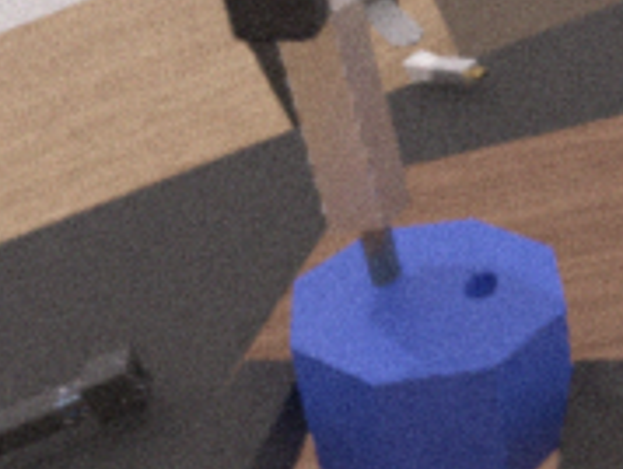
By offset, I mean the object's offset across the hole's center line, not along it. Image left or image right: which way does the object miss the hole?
Image left
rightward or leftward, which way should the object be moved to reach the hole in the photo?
rightward
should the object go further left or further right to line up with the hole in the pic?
further right
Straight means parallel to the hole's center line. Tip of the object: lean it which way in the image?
Left
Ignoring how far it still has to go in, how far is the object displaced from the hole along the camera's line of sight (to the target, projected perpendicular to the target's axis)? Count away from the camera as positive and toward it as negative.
+2.5 mm
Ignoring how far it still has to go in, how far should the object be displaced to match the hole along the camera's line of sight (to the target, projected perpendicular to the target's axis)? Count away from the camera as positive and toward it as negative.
-2.5 mm
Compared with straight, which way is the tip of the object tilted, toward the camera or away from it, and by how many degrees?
Toward the camera, 15°
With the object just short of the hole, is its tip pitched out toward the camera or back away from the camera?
Out toward the camera
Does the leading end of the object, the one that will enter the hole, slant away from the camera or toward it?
toward
